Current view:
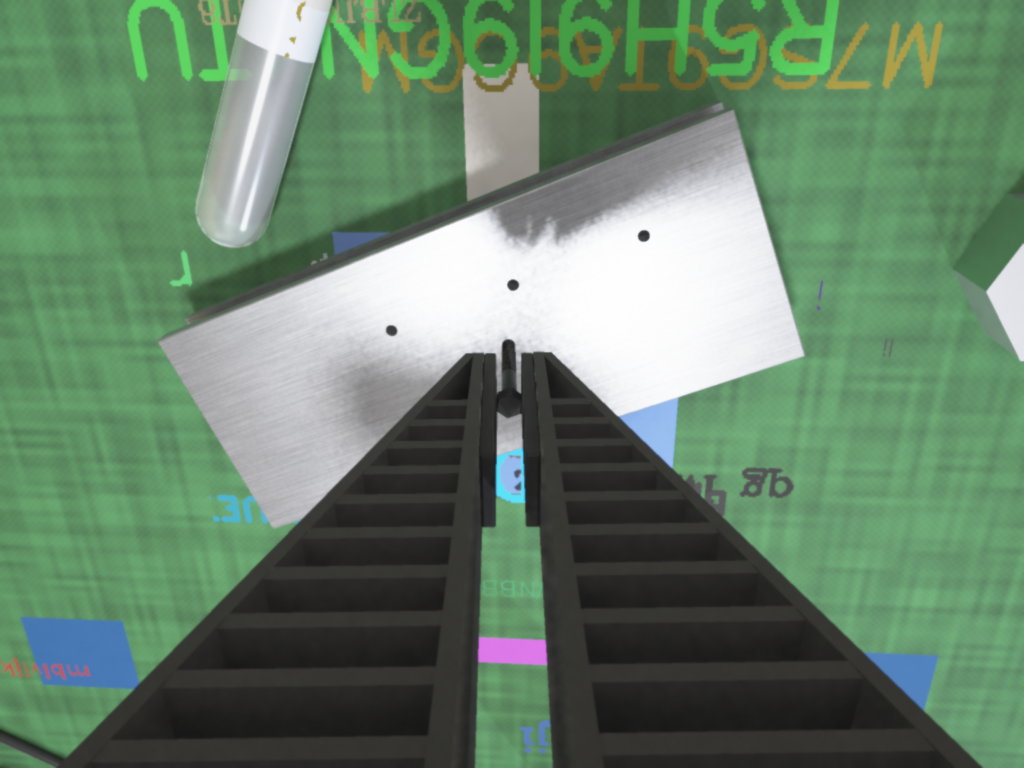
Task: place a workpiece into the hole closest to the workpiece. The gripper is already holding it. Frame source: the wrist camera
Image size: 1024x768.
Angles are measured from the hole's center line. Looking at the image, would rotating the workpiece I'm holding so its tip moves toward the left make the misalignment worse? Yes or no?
Yes
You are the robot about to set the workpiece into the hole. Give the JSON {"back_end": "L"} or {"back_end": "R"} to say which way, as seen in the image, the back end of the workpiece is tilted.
{"back_end": "R"}
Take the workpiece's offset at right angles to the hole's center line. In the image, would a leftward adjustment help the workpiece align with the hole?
Yes
